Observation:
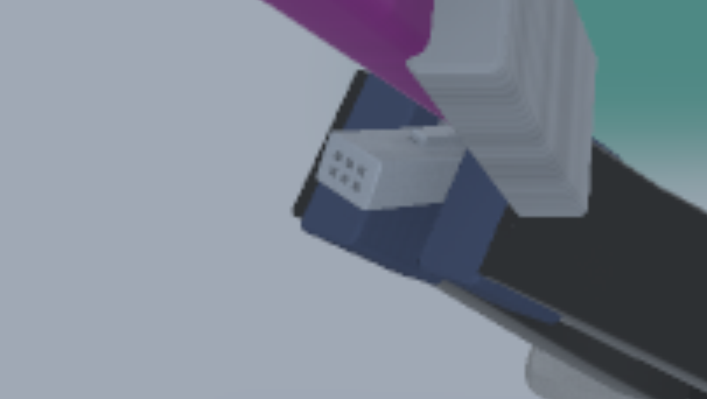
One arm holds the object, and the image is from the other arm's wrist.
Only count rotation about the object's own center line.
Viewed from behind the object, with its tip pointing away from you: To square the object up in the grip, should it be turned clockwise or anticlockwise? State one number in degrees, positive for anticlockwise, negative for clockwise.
-14
